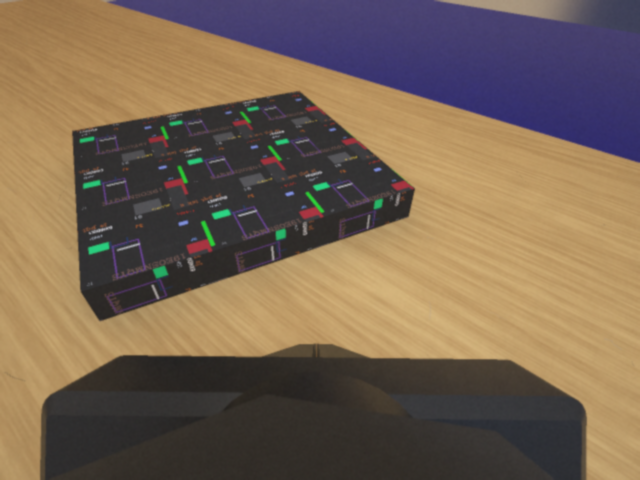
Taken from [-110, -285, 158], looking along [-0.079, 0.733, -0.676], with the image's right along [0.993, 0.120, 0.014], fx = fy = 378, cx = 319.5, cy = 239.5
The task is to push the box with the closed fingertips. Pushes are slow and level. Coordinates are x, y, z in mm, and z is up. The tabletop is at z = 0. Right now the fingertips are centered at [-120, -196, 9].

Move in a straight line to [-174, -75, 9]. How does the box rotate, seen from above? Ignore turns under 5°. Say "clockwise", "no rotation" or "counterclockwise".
counterclockwise

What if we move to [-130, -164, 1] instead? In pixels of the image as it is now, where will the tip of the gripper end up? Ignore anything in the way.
[305, 301]

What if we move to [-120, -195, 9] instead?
[316, 348]

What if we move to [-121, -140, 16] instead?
[328, 250]

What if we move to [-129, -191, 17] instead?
[297, 329]

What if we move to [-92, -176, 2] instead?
[379, 328]
